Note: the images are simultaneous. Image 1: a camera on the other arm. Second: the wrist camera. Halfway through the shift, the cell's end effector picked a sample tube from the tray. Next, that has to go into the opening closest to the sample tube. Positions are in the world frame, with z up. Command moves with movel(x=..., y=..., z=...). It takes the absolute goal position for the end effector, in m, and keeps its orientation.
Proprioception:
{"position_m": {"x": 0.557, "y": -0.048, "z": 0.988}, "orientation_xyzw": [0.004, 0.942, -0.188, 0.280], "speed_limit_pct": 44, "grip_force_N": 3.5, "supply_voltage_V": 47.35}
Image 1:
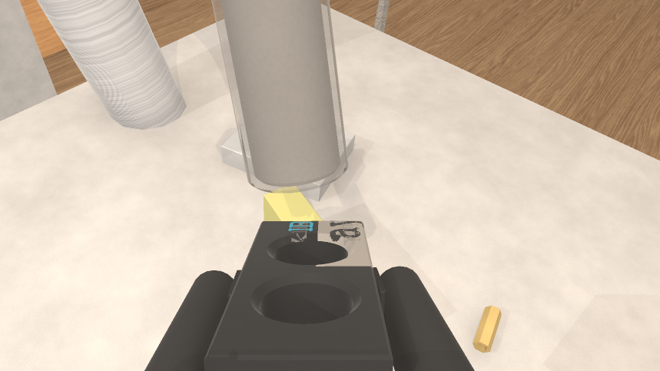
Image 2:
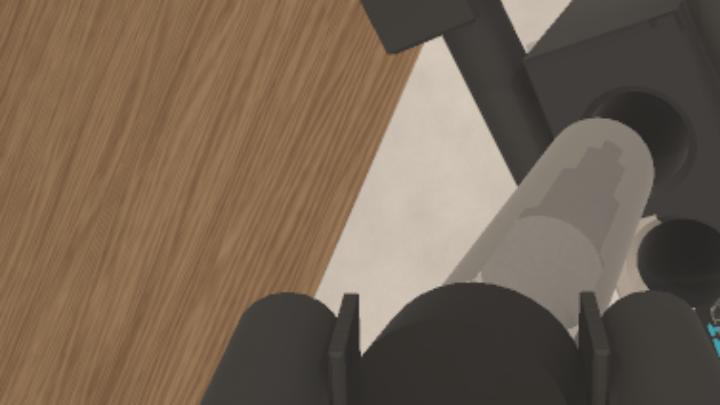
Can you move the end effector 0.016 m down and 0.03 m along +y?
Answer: movel(x=0.557, y=-0.018, z=0.972)
